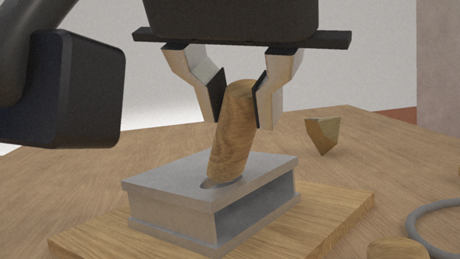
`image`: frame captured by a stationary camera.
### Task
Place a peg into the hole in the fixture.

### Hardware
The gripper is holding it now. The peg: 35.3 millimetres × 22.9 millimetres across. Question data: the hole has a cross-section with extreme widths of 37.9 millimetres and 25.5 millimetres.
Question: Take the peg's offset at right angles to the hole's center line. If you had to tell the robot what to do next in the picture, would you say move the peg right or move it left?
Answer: I'd say move it left.

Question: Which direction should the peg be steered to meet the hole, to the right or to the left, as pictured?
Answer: It should be steered to the left.

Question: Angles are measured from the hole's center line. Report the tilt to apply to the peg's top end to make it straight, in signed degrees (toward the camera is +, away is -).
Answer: -25°

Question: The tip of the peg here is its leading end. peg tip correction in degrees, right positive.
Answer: 16

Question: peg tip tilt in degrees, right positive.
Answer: -16

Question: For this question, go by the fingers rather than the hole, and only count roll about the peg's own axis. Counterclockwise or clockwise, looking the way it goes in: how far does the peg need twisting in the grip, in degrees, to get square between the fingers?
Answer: counterclockwise, 17 degrees
